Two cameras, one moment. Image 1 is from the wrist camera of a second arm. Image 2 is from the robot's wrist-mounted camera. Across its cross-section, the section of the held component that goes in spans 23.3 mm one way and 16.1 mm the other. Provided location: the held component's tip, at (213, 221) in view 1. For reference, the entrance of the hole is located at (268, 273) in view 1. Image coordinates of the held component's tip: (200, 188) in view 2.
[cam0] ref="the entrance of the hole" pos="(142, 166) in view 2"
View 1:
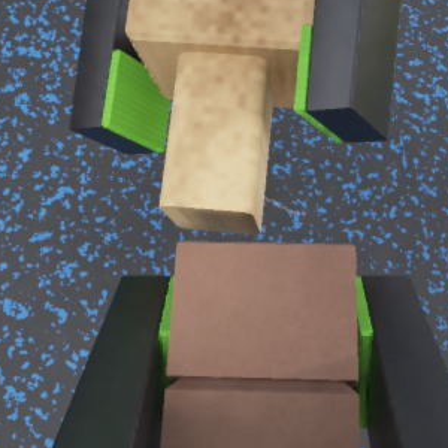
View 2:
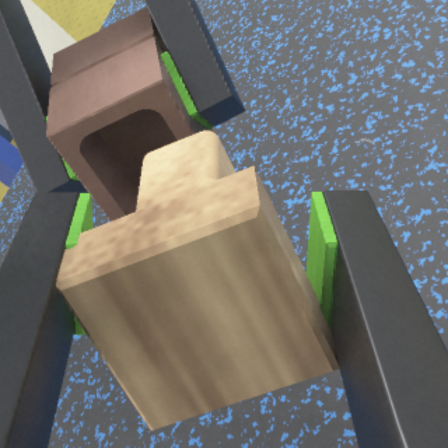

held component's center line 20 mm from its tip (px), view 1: (224, 116)
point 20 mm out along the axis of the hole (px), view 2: (149, 229)
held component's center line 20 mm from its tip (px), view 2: (200, 248)
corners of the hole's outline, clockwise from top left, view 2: (72, 142), (154, 102), (207, 189), (132, 224)
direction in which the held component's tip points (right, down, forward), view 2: [0.01, -0.40, 0.92]
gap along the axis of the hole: 11 mm
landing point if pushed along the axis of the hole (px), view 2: (193, 158)
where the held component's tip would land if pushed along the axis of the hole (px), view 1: (209, 277)
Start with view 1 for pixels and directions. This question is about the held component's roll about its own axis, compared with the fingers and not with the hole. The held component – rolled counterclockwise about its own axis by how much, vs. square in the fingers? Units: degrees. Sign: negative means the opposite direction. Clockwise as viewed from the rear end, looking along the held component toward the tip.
24.0
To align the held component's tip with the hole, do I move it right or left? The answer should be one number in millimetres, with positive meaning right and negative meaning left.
10
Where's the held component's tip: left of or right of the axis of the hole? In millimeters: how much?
10 mm left
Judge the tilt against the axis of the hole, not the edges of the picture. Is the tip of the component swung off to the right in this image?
No.
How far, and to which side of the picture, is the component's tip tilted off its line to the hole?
3.2° to the left
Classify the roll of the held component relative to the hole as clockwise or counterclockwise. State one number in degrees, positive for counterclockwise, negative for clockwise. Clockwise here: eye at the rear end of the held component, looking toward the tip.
-1.5
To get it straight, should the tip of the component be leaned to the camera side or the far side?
Lean it 10.0° to the camera side.
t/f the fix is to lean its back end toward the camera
false
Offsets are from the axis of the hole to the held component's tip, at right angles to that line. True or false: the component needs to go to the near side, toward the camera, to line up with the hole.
True
